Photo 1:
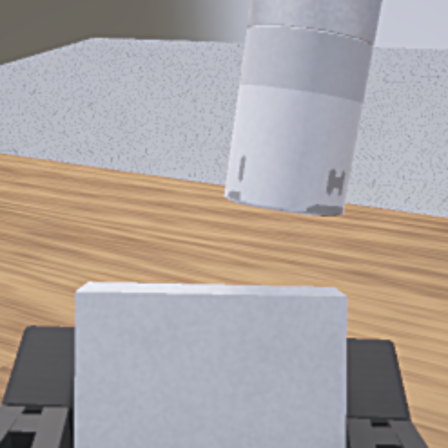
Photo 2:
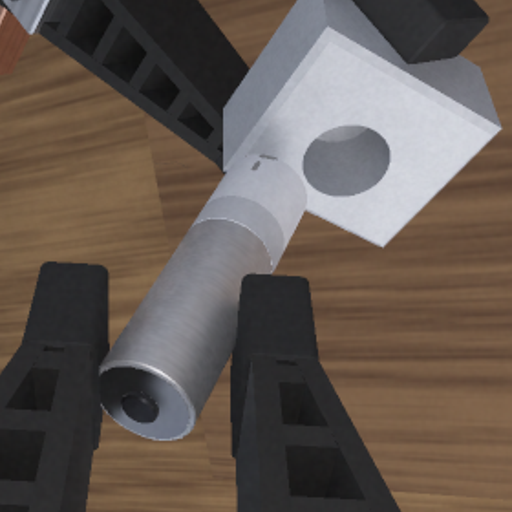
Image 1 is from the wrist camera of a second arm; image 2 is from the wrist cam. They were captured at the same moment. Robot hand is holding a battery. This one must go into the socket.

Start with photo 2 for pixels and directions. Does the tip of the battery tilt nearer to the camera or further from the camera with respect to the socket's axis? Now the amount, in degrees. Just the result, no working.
further, 8°
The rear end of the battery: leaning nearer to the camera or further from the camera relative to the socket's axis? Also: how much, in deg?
nearer, 8°
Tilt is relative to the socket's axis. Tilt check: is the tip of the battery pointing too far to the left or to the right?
right
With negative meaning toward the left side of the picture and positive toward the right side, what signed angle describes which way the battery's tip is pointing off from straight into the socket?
+19°
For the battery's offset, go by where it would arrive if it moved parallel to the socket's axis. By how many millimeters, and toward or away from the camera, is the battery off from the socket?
3.7 mm toward the camera.
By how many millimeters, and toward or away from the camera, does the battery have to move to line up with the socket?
3.7 mm away from the camera.
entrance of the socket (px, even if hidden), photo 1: [226, 305]
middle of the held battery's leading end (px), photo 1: [283, 208]
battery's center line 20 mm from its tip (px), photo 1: [312, 25]
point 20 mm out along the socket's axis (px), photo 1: [228, 157]
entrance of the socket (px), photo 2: [346, 162]
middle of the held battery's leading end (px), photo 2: [265, 191]
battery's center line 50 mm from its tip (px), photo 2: [142, 403]
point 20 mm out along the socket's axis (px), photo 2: [357, 239]
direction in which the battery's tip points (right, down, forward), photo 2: [0.38, -0.67, 0.64]
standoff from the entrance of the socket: 9.9 mm
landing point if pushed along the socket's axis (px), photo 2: [264, 155]
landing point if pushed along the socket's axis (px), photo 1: [282, 290]
